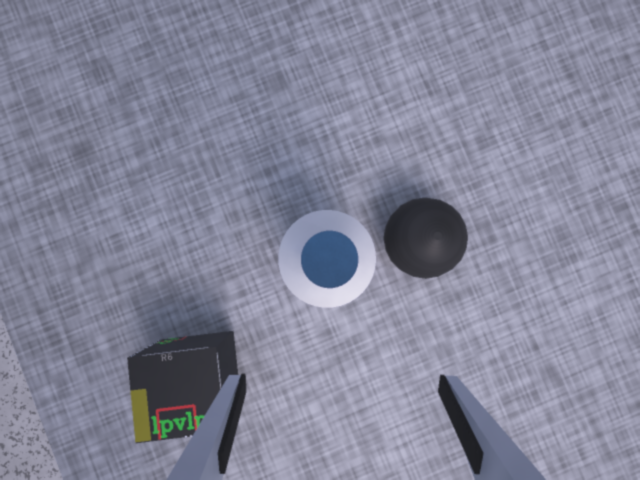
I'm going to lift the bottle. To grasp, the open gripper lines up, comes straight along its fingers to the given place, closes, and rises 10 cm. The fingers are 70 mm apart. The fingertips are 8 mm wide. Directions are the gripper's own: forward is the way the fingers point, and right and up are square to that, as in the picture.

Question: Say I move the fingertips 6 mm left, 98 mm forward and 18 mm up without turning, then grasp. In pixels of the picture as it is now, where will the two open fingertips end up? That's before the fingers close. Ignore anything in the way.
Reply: (264, 248) and (380, 249)

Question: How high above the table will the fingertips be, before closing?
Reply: 92 mm

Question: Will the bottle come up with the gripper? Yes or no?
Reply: Yes
